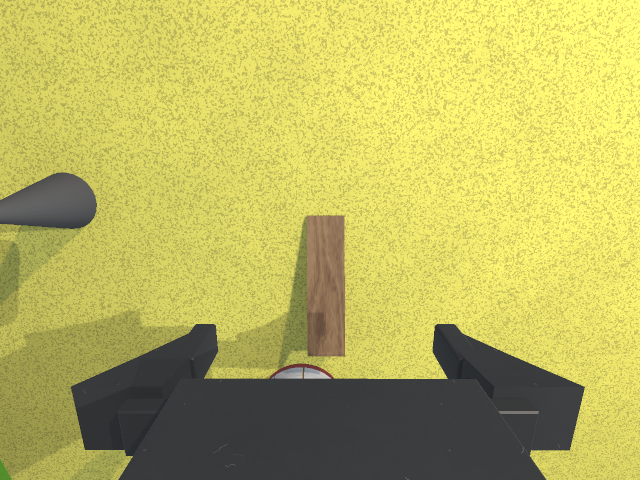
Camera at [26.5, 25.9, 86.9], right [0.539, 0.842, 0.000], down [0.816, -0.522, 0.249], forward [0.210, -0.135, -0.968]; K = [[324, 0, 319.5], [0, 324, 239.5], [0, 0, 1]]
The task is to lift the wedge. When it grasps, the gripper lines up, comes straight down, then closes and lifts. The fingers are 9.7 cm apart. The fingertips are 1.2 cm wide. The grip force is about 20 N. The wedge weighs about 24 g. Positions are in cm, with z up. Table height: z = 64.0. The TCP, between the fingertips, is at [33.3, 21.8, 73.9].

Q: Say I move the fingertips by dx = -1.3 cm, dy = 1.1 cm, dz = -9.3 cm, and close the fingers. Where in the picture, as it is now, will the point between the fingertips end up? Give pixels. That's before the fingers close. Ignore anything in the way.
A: [326, 246]

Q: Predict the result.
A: It's held firmly, and lifts cleanly.
